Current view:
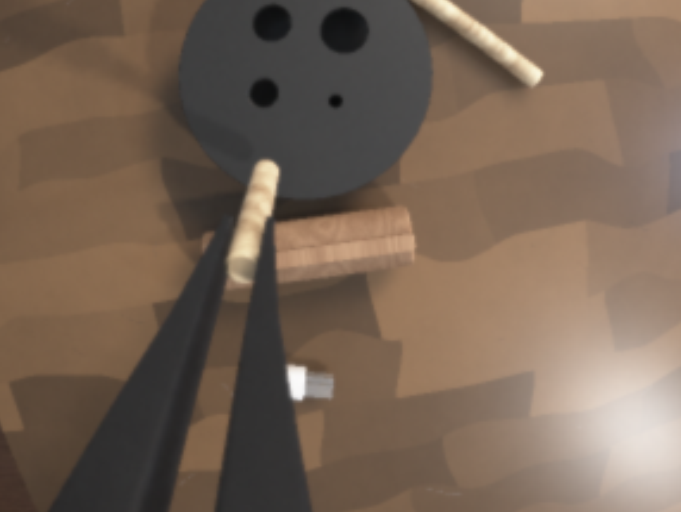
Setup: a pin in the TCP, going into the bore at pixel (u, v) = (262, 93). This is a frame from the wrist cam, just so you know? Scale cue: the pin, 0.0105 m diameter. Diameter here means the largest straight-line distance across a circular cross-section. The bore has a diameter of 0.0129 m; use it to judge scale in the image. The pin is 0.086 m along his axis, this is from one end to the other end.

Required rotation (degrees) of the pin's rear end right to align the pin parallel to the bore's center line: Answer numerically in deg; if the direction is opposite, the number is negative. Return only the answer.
-1.8
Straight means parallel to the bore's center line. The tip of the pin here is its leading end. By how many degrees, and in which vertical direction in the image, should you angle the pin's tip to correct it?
16.3° down
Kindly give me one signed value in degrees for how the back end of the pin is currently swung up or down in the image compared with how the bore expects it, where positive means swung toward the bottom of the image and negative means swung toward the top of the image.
+16.3°
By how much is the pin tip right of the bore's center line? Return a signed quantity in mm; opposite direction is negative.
+3
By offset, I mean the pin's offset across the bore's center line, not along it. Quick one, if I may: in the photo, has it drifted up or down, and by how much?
Down, 35 mm
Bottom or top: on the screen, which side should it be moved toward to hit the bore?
top
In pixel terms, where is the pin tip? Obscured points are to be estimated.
(266, 171)
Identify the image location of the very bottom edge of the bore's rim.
(262, 107)
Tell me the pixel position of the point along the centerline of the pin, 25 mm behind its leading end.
(261, 192)
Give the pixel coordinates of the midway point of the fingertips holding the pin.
(250, 231)
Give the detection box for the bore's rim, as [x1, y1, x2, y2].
[248, 78, 277, 107]
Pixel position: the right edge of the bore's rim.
(277, 92)
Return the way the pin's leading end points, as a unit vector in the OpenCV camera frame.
[-0.01, -0.43, 0.90]
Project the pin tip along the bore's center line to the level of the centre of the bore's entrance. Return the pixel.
(269, 170)
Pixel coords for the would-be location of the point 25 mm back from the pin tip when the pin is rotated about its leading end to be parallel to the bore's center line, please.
(258, 173)
